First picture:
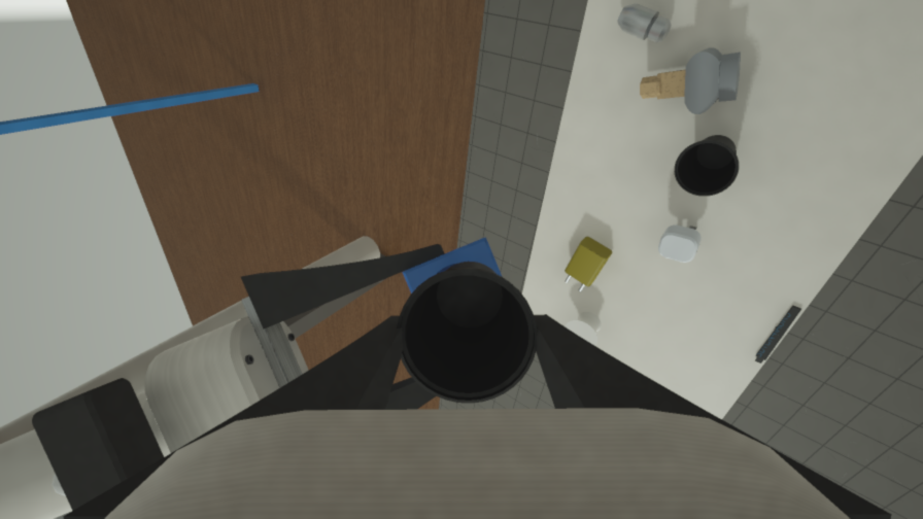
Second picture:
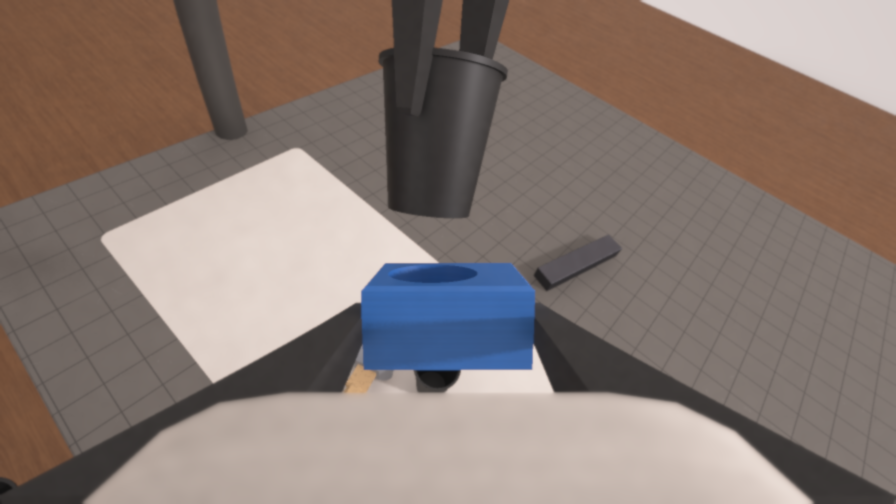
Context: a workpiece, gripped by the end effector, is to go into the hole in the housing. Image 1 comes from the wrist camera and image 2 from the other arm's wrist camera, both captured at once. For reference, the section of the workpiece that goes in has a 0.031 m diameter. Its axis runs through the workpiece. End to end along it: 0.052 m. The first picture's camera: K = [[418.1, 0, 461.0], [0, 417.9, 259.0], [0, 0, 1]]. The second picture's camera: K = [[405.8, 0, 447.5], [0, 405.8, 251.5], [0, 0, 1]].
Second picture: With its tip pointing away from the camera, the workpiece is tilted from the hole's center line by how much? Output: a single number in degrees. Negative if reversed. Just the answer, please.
+4

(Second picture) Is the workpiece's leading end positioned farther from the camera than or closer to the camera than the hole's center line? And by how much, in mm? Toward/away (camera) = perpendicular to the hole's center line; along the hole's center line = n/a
5 mm farther
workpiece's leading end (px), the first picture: [469, 295]
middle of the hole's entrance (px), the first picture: [461, 296]
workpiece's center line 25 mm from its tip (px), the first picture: [468, 312]
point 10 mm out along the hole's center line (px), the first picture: [460, 299]
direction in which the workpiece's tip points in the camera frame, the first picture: [0.04, -0.18, 0.98]
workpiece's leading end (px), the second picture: [428, 211]
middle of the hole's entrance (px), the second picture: [433, 272]
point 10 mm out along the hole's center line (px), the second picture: [433, 246]
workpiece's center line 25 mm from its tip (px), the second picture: [435, 143]
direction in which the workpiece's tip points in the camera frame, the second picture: [-0.11, 0.97, 0.22]
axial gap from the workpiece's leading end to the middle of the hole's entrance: 23 mm
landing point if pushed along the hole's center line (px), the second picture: [429, 270]
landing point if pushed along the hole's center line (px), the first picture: [469, 289]
